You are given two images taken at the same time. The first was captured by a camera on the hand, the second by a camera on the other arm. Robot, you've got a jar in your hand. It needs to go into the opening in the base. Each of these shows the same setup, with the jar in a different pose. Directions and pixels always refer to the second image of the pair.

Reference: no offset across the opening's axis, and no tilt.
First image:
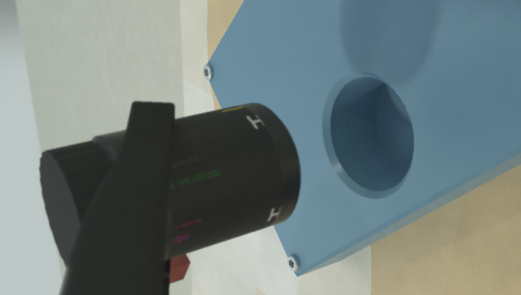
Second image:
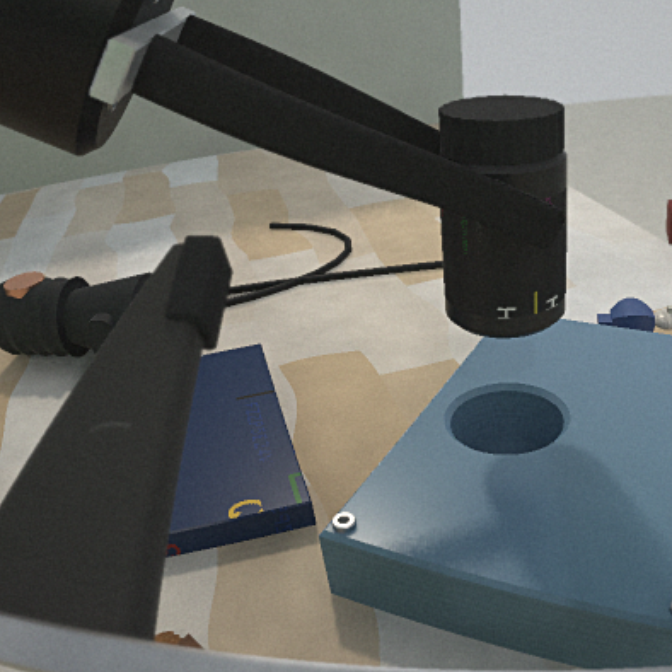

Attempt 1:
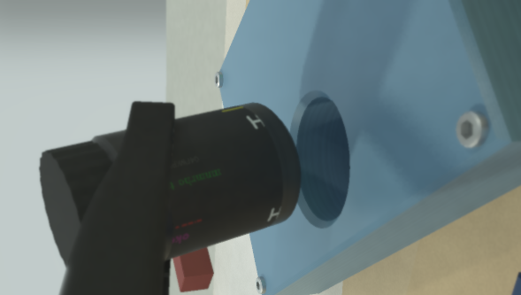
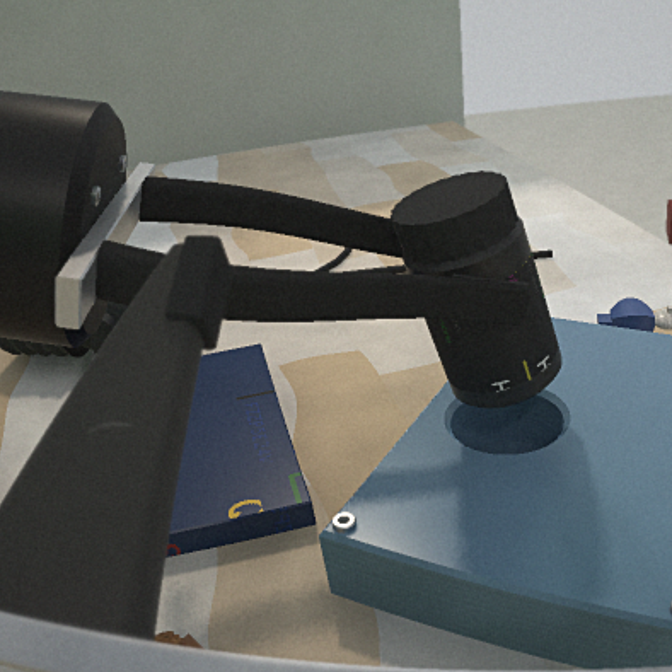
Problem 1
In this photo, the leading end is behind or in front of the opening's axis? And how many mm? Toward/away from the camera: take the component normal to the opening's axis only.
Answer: 0 mm

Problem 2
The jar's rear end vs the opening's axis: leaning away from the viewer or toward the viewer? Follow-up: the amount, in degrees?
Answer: 3° toward
